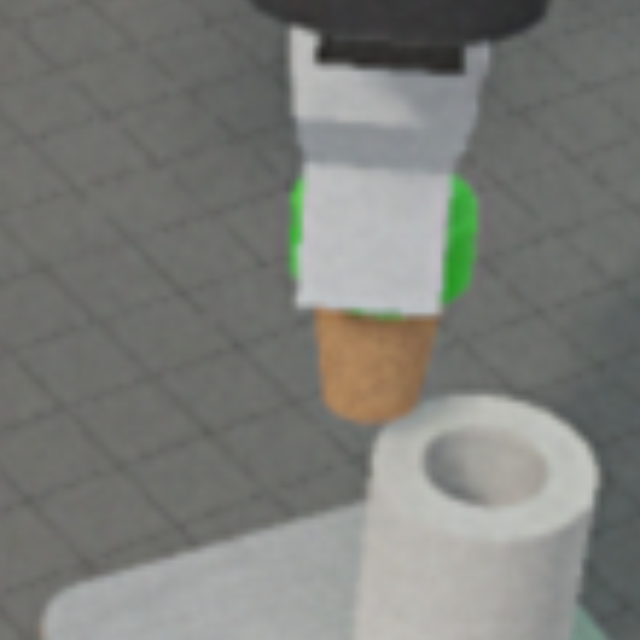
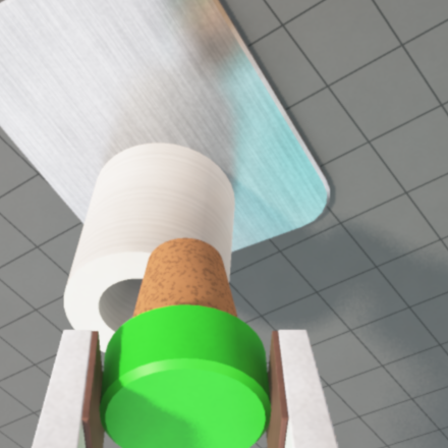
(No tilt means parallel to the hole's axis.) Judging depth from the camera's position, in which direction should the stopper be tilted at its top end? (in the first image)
Toward the camera's position
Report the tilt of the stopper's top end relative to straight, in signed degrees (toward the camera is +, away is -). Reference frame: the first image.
-5°
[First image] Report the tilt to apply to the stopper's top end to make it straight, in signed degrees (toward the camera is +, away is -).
+5°
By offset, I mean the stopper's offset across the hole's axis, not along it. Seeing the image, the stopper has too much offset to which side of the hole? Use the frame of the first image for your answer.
The left
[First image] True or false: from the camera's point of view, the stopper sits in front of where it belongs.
False
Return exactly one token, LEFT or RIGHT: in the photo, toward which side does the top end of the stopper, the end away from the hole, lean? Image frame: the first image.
LEFT
